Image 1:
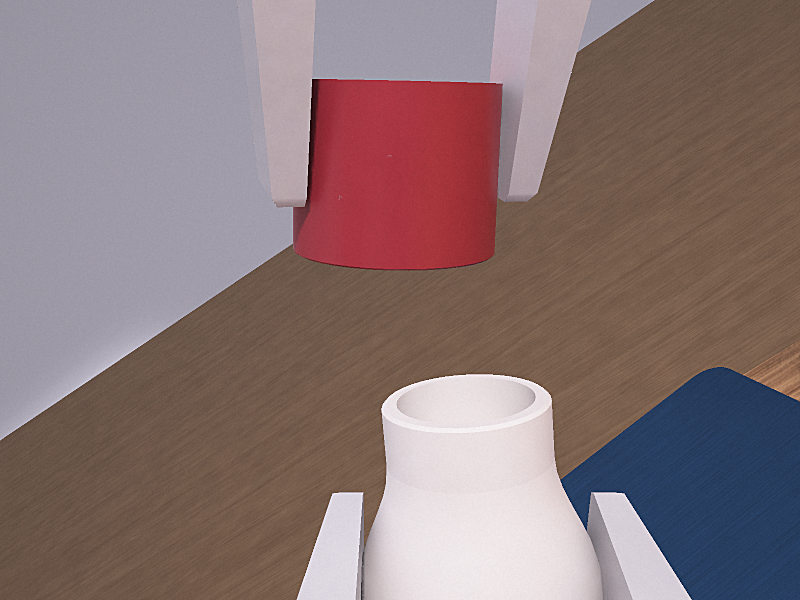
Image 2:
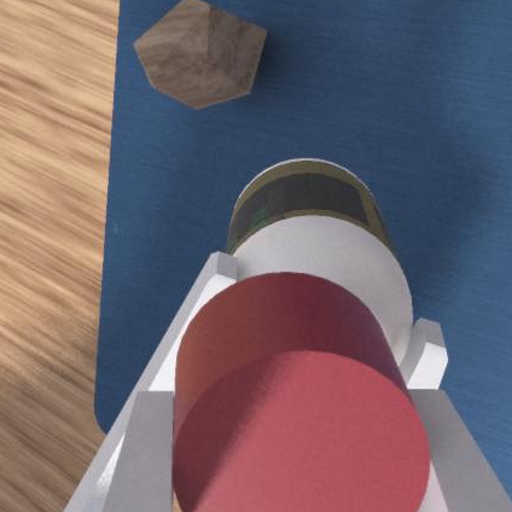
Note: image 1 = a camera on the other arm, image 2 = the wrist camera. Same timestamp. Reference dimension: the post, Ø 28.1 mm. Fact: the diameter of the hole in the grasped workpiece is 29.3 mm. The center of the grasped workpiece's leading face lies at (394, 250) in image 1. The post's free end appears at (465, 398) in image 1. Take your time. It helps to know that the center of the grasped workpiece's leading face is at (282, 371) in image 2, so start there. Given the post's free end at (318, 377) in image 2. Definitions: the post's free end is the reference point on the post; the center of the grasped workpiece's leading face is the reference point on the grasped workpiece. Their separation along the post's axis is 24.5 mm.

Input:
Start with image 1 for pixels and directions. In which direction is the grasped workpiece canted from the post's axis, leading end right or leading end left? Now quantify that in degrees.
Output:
Left, 6°
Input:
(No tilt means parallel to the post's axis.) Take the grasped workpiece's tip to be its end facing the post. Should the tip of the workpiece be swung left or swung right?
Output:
It should be swung right.
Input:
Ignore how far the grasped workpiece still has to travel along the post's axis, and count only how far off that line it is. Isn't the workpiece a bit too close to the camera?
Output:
No
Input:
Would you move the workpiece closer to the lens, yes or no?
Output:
Yes
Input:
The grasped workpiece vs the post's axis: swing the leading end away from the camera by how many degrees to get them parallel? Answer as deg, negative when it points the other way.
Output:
-2
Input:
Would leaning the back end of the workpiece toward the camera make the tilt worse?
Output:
Yes
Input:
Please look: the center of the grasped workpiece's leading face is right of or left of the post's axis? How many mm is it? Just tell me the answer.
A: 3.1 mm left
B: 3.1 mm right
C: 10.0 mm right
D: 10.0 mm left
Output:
D
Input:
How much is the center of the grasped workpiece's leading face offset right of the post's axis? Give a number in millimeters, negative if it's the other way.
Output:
-10.0
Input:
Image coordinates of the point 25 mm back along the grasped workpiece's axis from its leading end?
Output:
(397, 98)
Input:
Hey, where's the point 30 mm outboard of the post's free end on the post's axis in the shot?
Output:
(452, 218)
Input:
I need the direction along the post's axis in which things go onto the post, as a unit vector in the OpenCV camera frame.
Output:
[0.08, 0.98, 0.20]
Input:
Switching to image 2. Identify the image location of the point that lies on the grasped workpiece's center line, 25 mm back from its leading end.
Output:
(298, 458)
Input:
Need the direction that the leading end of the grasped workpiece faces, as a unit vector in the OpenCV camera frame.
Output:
[0.00, -0.27, 0.96]
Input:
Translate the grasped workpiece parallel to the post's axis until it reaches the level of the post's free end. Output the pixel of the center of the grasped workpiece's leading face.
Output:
(282, 318)
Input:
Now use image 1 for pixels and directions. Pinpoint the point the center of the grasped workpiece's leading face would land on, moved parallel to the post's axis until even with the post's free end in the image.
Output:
(405, 387)
